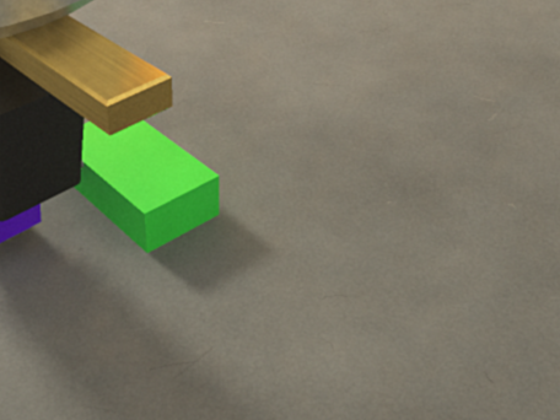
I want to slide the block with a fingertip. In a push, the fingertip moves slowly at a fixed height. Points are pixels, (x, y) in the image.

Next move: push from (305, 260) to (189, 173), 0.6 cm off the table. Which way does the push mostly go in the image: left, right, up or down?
left

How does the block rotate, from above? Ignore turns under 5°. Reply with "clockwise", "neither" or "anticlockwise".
anticlockwise
